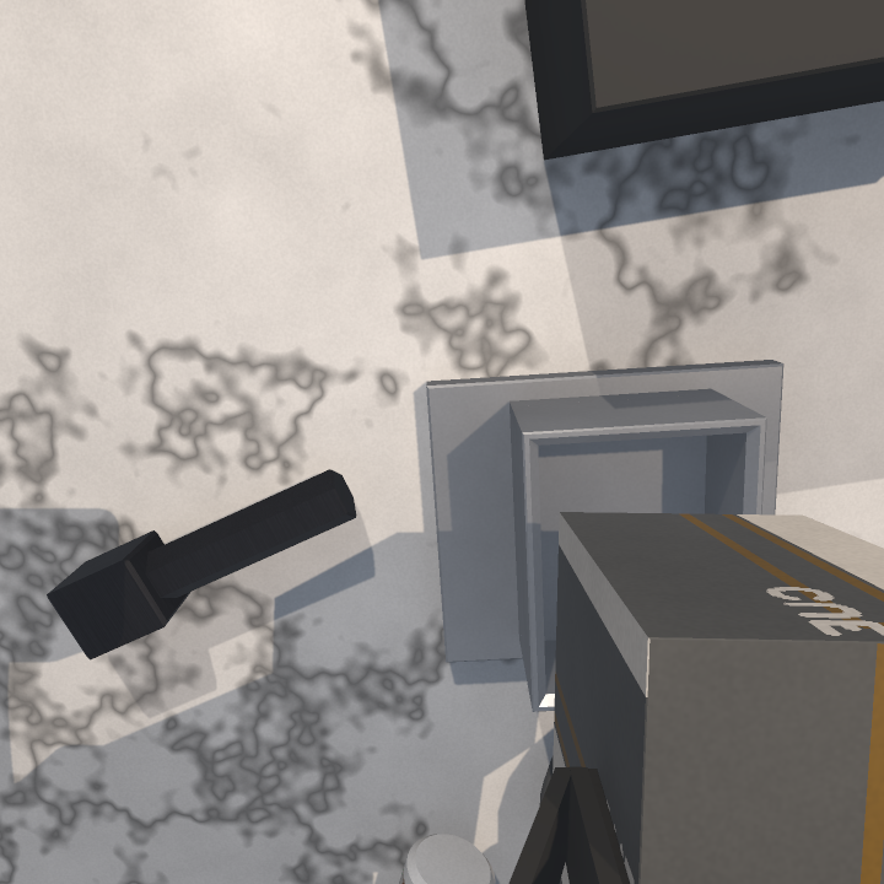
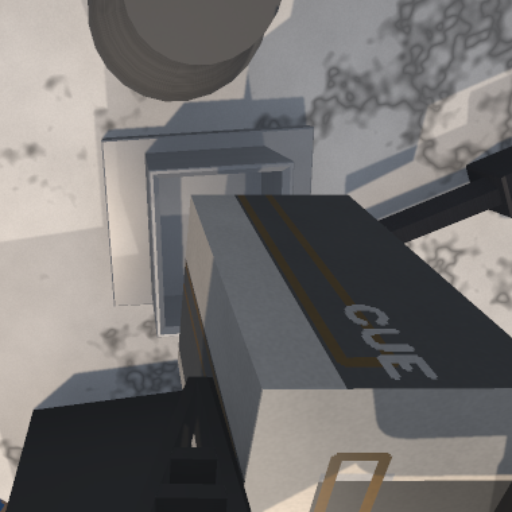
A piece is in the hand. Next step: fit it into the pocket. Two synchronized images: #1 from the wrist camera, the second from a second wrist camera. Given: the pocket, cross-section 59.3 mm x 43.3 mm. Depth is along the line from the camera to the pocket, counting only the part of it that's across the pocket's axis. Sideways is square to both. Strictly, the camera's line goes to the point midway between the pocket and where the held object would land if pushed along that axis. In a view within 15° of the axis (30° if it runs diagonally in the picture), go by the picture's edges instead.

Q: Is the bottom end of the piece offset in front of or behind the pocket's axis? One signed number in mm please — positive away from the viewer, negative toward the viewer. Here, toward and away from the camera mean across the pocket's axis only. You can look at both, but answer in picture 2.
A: -2.8

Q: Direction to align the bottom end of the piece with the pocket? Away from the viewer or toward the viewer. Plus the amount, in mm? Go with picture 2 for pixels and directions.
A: 2.8 mm away

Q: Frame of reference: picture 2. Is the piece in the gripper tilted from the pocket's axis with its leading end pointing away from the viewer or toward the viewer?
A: Toward

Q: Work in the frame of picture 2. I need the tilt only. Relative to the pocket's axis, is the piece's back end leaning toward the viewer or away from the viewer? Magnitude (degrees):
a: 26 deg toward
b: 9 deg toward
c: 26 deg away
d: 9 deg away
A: d

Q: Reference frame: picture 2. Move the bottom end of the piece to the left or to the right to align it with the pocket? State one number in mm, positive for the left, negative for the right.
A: 4.5

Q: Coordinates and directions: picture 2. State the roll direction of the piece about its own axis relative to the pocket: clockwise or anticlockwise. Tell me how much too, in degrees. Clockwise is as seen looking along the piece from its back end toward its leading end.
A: 4 deg clockwise
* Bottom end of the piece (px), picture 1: (673, 674)
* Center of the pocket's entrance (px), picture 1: (643, 574)
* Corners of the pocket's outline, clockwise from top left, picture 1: (539, 447), (750, 435), (738, 689), (547, 699)
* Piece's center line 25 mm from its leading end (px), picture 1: (724, 746)
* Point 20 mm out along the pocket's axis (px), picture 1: (670, 618)
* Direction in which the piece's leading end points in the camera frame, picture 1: [0.03, -0.10, 0.99]
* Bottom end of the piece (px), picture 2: (255, 284)
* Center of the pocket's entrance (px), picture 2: (221, 255)
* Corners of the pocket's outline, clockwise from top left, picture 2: (159, 179), (284, 172), (279, 323), (165, 329)
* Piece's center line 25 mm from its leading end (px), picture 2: (285, 349)
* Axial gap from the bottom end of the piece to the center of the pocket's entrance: 31.7 mm
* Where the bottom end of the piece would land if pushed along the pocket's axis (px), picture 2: (229, 243)
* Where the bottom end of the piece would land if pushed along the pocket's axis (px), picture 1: (630, 593)

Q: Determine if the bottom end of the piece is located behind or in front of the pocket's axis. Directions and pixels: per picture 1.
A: Behind

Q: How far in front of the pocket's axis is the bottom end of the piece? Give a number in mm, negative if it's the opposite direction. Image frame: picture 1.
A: -2.8
